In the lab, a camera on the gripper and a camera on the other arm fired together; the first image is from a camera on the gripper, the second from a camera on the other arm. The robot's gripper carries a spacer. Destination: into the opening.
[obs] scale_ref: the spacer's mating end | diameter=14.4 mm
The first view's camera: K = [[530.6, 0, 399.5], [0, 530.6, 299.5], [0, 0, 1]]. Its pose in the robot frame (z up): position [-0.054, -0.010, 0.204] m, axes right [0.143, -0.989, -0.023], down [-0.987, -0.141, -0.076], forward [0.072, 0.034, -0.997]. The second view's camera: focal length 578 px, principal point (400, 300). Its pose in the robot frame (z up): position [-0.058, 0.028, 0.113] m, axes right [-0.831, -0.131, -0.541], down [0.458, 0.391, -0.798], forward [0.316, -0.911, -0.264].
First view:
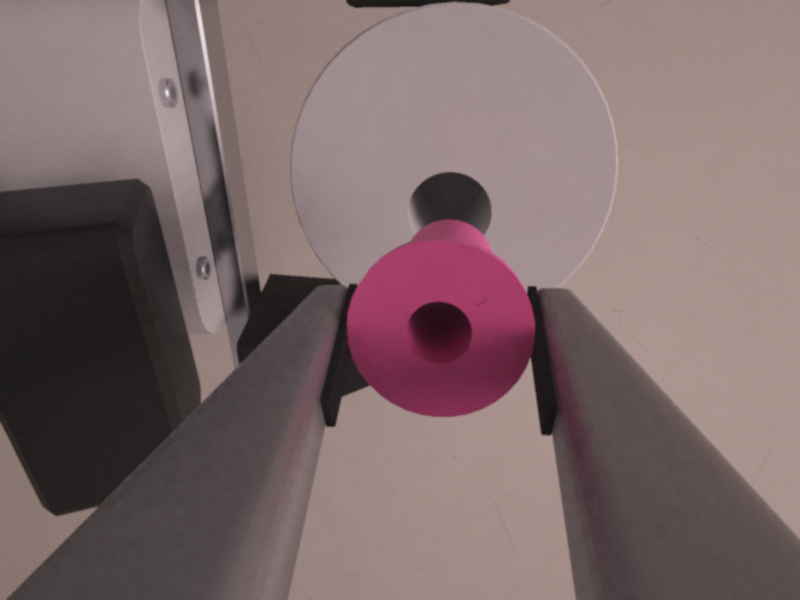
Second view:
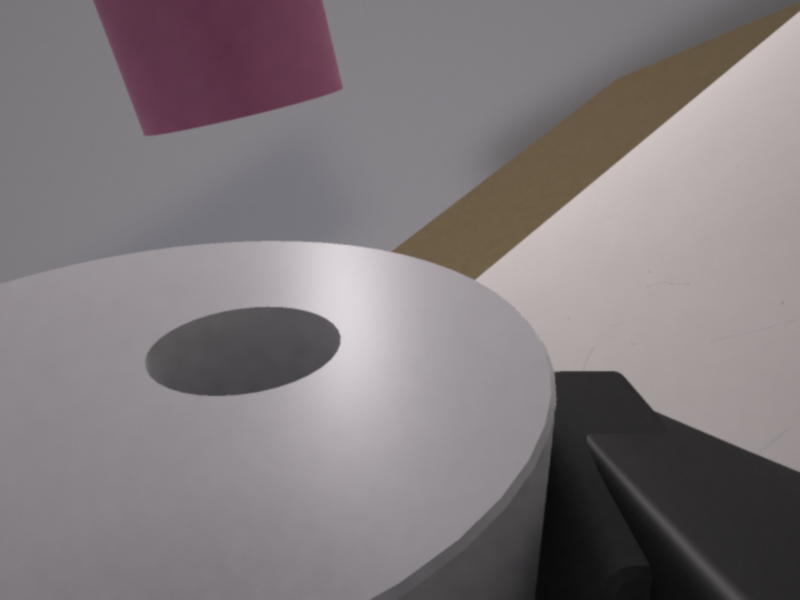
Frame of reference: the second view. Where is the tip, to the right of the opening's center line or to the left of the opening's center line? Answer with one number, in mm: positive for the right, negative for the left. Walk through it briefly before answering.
Tip at (246, 110), opening at (246, 344)
Gap along the axis ≈ 19.0 mm
Pushed straight in, it lands at (272, 343)
Its miss has a component of 26.0 px to the right
Scale that way ≈ 12.1 px/mm
Offset = 26.0 / 12.1 = 2.1 mm
So: 2.1
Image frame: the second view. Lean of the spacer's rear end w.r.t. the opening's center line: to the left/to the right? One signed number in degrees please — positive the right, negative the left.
-11
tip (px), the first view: (448, 264)
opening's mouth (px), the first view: (449, 213)
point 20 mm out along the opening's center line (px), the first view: (447, 254)
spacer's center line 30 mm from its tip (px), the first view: (440, 325)
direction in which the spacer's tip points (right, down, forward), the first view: [0.12, -0.29, 0.95]
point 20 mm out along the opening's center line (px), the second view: (213, 95)
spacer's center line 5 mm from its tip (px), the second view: (223, 35)
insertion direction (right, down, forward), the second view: [0.01, 0.92, 0.39]
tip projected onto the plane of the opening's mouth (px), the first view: (449, 224)
